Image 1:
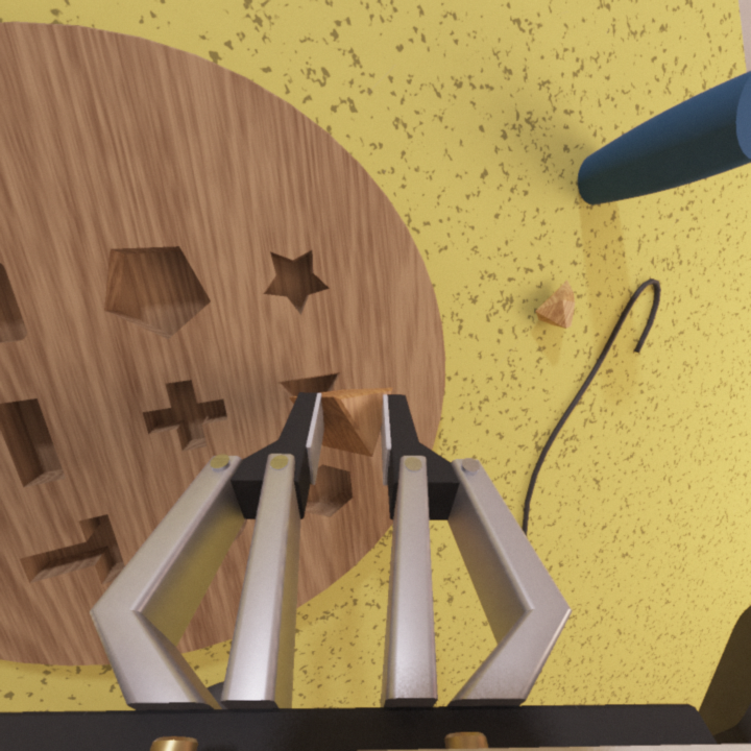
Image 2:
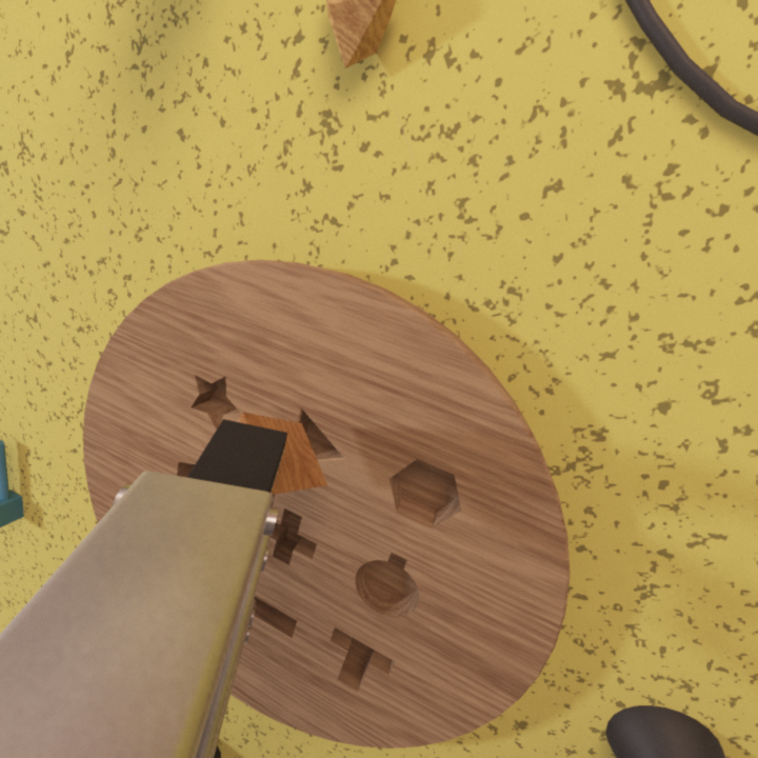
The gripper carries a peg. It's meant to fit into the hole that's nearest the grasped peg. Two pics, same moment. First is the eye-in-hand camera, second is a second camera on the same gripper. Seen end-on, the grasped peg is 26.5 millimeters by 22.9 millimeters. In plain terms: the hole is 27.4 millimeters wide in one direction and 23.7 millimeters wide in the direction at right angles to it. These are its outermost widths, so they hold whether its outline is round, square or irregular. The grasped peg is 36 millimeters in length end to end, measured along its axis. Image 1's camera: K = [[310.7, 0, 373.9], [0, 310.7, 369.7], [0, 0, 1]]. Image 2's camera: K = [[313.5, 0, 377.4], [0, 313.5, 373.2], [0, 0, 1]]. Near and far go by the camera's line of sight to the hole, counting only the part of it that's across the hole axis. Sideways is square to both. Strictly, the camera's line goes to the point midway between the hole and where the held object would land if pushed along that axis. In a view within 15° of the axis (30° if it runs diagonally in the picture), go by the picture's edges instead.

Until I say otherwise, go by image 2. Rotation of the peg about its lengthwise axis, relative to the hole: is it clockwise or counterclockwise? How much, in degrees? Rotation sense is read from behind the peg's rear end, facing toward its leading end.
6 degrees clockwise

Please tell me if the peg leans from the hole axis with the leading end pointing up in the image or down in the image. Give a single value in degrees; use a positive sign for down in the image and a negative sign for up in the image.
21

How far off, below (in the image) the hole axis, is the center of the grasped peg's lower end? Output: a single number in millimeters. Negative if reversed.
2.8

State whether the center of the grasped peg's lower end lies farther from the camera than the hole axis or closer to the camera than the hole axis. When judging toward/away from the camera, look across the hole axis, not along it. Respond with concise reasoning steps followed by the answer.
Image 2: leading end at (299, 462), hole at (310, 443)
Image 1: leading end at (318, 410), hole at (312, 394)
Let g be the gap along the axis, d the offset away from image 2's camera, and s the offset downward in image 2
s ≈ 2.8 mm
In image 2 it looks 7.8 mm out along the axis: 0.61 g + 0.79 d - 0.01 s = 7.8
In image 1 it looks 7.6 mm out along the axis: 0.29 g - 0.66 d + 0.69 s = 7.6
Solving: g = 15.3 mm, d = -1.9 mm
Answer: Closer
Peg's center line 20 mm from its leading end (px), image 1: (344, 412)
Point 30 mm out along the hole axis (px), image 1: (321, 414)
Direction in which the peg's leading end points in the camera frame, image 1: [-0.64, 0.07, 0.76]
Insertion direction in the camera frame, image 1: [-0.30, -0.19, 0.93]
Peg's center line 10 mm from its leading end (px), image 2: (285, 463)
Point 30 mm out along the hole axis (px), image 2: (269, 479)
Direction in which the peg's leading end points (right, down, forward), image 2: [0.31, 0.25, 0.92]
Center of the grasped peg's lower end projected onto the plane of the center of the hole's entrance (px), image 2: (317, 446)
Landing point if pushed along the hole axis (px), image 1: (313, 400)
